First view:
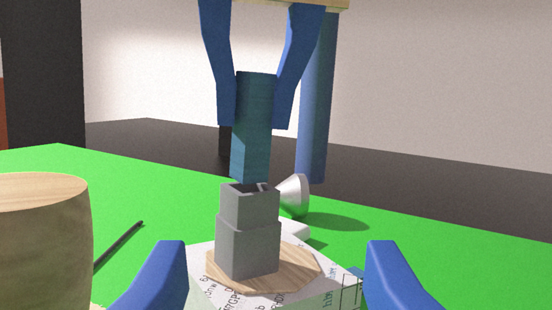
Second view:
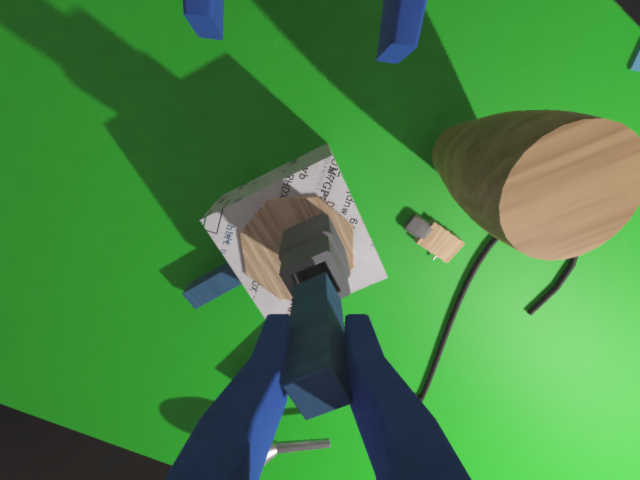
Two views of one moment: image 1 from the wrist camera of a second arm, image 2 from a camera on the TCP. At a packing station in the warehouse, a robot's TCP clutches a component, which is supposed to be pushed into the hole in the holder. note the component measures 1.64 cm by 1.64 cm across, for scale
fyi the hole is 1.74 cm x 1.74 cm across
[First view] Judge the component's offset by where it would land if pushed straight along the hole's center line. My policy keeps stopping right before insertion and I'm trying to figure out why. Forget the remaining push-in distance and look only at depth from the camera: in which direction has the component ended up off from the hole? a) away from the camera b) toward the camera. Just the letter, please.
a
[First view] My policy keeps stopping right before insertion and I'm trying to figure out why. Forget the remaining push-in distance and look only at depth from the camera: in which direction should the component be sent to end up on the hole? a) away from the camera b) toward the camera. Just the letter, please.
b
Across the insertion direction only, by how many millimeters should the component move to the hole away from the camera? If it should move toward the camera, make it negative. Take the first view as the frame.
-2.2 mm
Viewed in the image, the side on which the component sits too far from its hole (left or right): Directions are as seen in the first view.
Left
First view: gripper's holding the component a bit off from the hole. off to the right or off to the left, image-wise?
to the left
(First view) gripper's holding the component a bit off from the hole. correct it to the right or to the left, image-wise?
to the right
